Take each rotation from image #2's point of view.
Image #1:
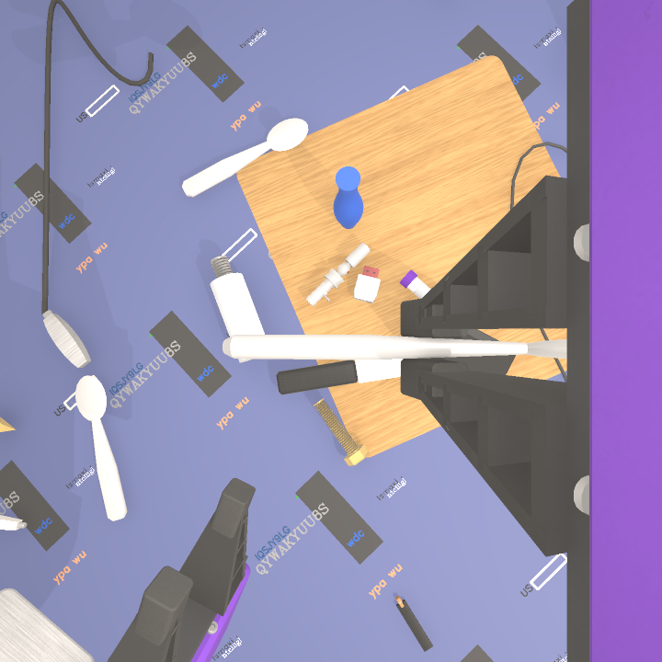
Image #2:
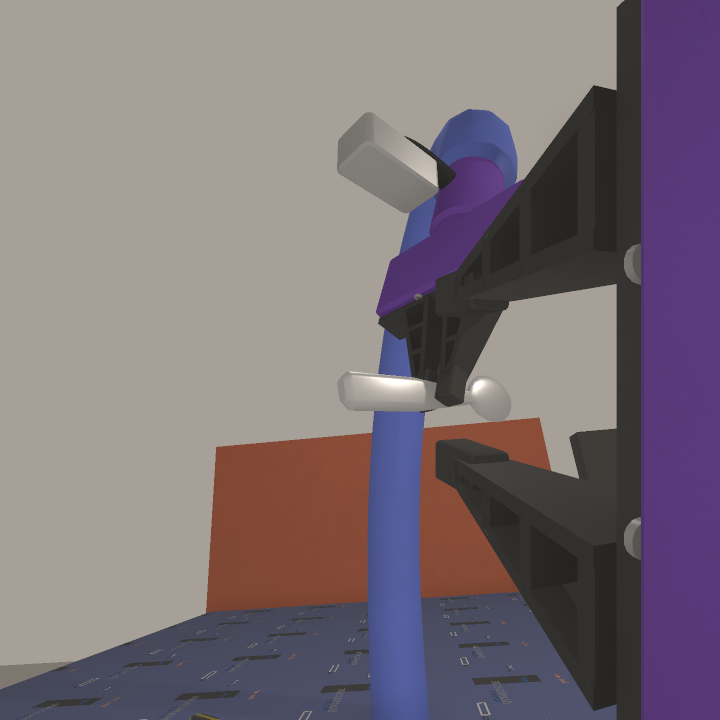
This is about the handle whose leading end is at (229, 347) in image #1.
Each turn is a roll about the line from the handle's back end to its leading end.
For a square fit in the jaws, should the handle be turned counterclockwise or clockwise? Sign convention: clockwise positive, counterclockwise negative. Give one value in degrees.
4
